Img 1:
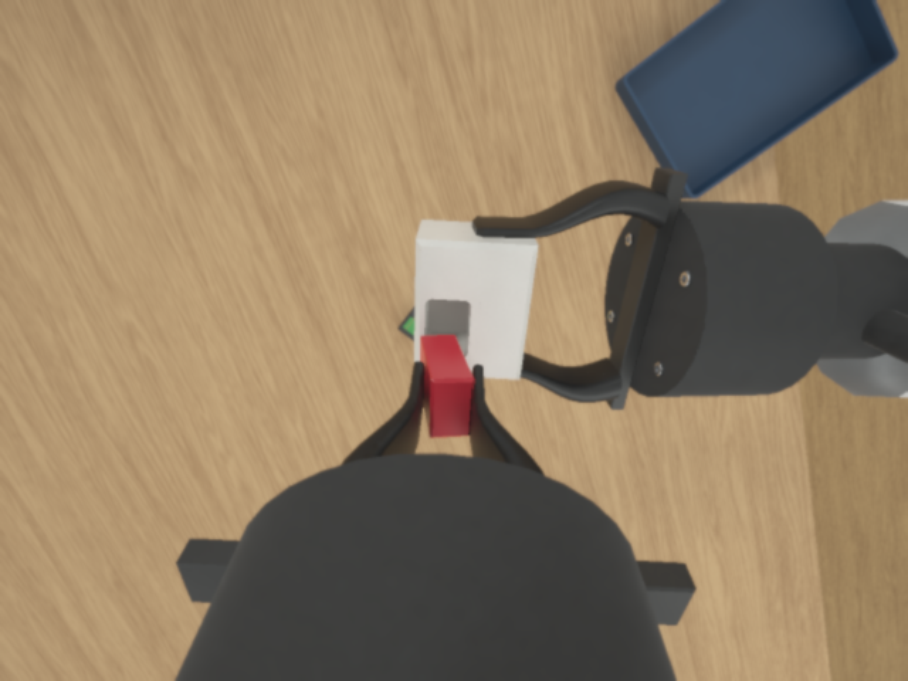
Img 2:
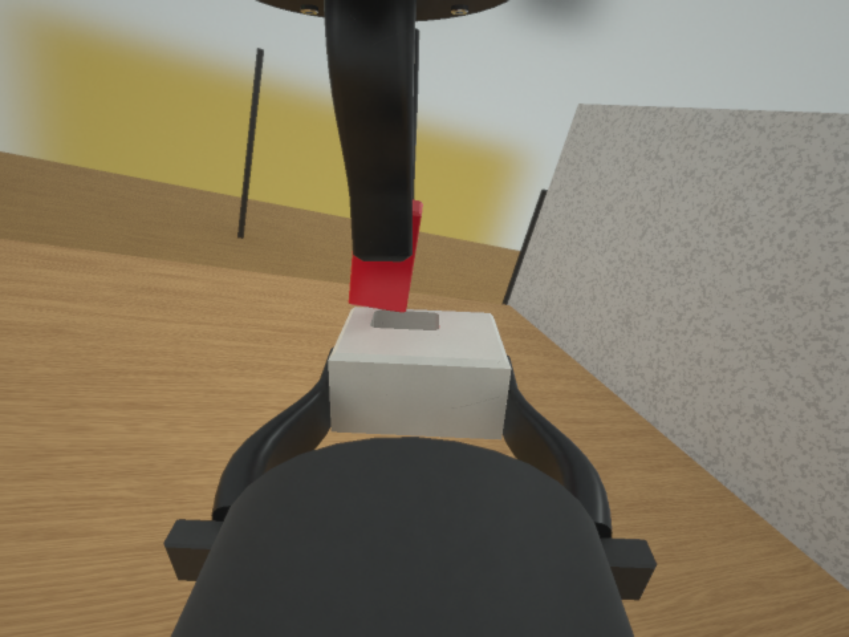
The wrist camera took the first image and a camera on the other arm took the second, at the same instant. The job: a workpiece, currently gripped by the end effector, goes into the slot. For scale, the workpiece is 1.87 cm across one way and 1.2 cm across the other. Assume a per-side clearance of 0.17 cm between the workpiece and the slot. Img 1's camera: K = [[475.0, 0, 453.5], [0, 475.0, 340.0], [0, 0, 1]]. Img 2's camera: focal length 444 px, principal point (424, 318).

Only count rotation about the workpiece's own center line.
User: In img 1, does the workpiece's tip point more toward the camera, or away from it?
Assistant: Away

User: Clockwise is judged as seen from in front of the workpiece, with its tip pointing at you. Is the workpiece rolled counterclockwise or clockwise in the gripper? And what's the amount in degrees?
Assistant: 1° clockwise
